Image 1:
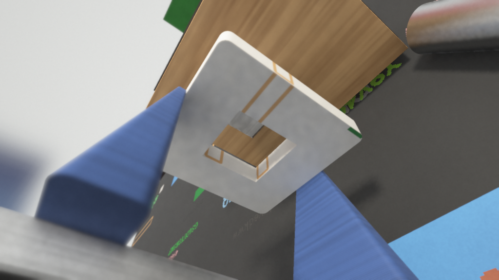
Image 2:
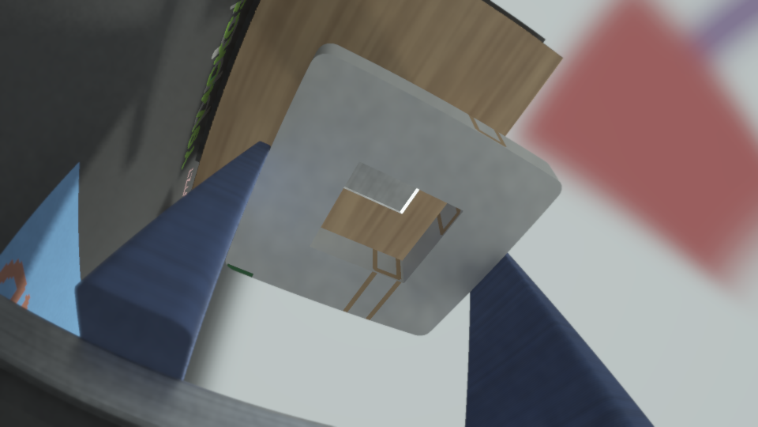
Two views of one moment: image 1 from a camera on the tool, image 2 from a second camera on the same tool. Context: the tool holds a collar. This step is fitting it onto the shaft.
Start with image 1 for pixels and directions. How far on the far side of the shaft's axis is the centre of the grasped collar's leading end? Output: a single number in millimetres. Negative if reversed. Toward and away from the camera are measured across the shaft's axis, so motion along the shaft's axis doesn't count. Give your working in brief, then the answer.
Image 1: leading end at [248, 136], shaft at [247, 112]
Image 2: leading end at [383, 207], shaft at [387, 171]
Let g be the gap along the axis, d the offset away from image 1's camera, and s the offset to the right in image 1
s ≈ 1.1 mm
In image 1 it looks 9.0 mm out along the axis: 0.55 g + 0.84 d - 0.01 s = 9.0
In image 2 it looks 8.2 mm out along the axis: 0.51 g - 0.86 d + 0.03 s = 8.2
Solving: g = 16.2 mm, d = 0.1 mm
=> +0.1
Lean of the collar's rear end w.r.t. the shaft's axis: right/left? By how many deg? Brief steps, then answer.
Leading end at [248, 136]
10 mm back along its center line: [248, 154]
If it were straight, that would be at [248, 154]
The difference has a component of 0.0 px left
At about 2.85 px/mm, that's 0.0 / 2.85 = 0.0 mm
Its rear end leans asin(0.0 / 10) = 0° that way
=> 0°
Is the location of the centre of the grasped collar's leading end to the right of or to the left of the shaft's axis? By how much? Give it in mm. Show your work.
Leading end at [248, 136], shaft at [247, 112]
Gap along the axis ≈ 16.3 mm
Pushed straight on, it lands at [249, 113]
Its miss has a component of 2.6 px right
Scale that way ≈ 2.32 px/mm
Offset = 2.6 / 2.32 = 1.1 mm
=> right, 1.1 mm
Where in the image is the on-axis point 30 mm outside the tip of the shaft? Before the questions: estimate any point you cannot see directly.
[244, 161]
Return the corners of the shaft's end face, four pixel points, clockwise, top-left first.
[241, 84], [278, 108], [252, 136], [216, 116]
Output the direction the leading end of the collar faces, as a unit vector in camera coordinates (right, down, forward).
[0.02, -0.63, 0.77]
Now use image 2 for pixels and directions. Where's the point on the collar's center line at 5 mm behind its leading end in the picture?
[383, 221]
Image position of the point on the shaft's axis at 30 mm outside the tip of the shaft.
[390, 247]
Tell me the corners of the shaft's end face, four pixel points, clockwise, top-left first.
[372, 125], [437, 158], [400, 211], [337, 183]
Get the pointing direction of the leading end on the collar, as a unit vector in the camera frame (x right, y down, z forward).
[-0.01, -0.60, 0.80]
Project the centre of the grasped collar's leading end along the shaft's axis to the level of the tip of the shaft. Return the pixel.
[382, 170]
